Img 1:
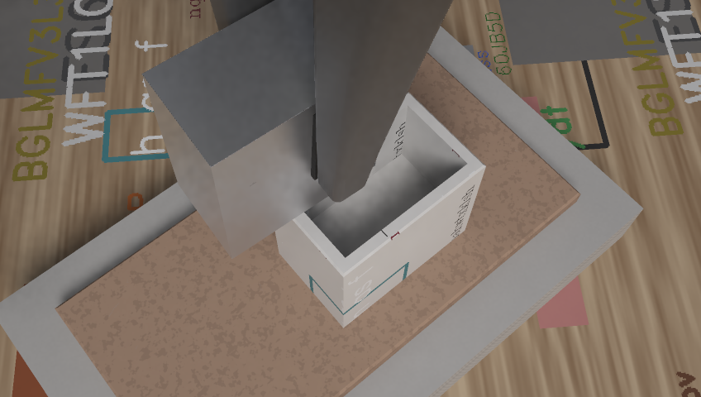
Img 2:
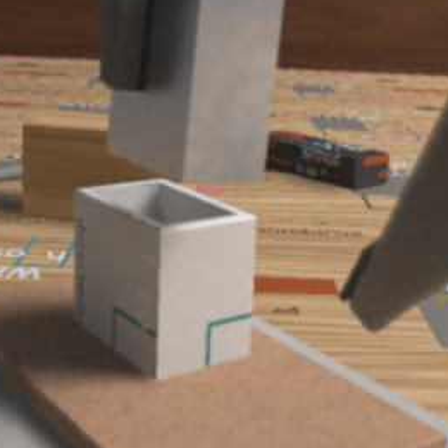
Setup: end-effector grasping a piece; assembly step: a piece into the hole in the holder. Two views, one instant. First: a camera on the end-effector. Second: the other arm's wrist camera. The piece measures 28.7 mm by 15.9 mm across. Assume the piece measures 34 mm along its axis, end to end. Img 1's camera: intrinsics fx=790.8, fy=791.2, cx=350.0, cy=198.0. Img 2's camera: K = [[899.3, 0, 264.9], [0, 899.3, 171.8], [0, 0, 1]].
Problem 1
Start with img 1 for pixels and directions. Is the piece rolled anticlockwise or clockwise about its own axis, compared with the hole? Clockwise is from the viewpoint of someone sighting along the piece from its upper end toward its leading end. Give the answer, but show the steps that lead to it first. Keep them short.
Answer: Across its leading end, its midline runs from [204, 221] to [347, 131]
Matched to the hole, that would run from [207, 224] to [344, 128]
So it's rolled about 3° clockwise
=> clockwise
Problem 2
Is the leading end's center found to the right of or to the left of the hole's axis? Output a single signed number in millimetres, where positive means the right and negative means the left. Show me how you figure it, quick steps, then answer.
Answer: Leading end at [278, 175], hole at [378, 177]
Gap along the axis ≈ 11.4 mm
Pushed straight in, it lands at [282, 205]
Its miss has a component of 96.0 px to the left
Scale that way ≈ 5.51 px/mm
Offset = 96.0 / 5.51 = 17.4 mm
=> -17.4
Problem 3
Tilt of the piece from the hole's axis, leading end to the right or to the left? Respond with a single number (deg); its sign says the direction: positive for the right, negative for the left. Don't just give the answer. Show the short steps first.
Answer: Leading end at [278, 175]
30 mm back along its center line: [273, 78]
If it were straight, that would be at [261, 67]
The difference has a component of 11.8 px to the right
At about 7.55 px/mm, that's 11.8 / 7.55 = 1.6 mm
Its upper end leans asin(1.6 / 30) = 3° that way, so its leading end points to the left
=> -3
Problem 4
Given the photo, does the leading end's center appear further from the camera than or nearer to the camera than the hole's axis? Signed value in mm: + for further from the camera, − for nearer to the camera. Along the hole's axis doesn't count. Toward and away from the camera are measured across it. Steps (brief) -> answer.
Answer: Img 1: leading end at [278, 175], hole at [378, 177]
Img 2: leading end at [181, 166], hole at [162, 201]
Let g be the gap along the axis, d the offset away from img 1's camera, and s the offset to the right in img 1
s ≈ -17.4 mm
In img 1 it looks -0.9 mm out along the axis: 0.48 g + 0.87 d + 0.11 s = -0.9
In img 2 it looks 6.4 mm out along the axis: 0.97 g + 0.03 d + 0.26 s = 6.4
Solving: g = 11.4 mm, d = -5.1 mm
=> -5.1
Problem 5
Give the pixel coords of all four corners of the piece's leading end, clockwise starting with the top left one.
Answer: [178, 184], [319, 98], [375, 165], [232, 259]
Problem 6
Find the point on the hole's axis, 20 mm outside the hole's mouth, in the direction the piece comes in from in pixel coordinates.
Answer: [382, 118]
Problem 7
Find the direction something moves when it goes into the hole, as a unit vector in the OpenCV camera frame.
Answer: [-0.01, 0.45, 0.89]
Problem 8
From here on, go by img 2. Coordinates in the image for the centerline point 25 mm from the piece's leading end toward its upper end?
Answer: [194, 25]
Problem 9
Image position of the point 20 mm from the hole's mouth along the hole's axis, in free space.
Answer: [164, 103]
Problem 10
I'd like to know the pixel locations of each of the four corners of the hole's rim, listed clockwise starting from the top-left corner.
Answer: [90, 190], [159, 181], [239, 214], [165, 225]
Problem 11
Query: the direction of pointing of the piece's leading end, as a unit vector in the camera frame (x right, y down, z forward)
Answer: [-0.11, 0.98, 0.17]
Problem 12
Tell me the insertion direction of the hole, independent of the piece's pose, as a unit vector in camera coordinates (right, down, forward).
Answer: [-0.05, 0.97, 0.22]
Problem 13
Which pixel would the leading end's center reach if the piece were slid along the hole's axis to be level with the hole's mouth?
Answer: [179, 227]
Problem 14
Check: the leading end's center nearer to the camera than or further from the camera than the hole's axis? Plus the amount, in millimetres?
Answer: nearer, 17.8 mm
